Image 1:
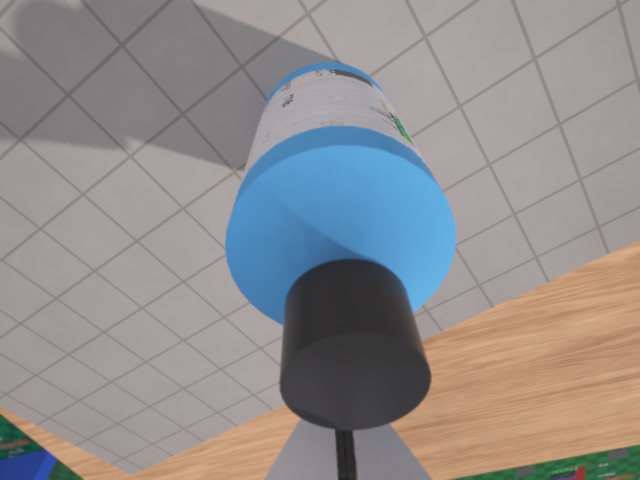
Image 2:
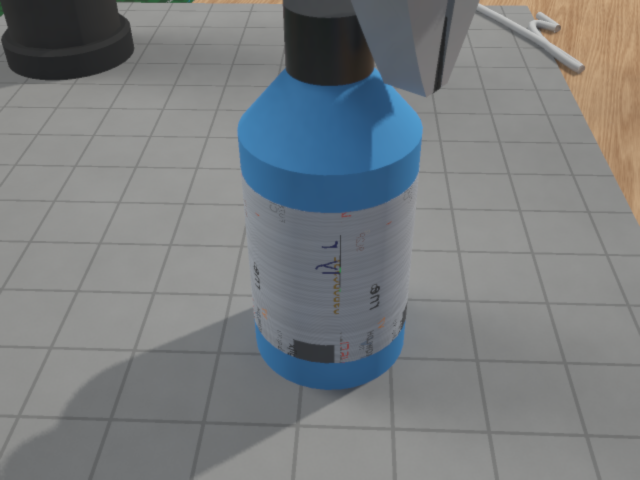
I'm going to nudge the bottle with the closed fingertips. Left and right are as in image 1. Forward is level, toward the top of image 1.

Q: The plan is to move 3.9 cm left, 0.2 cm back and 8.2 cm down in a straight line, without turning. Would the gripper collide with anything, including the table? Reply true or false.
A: true
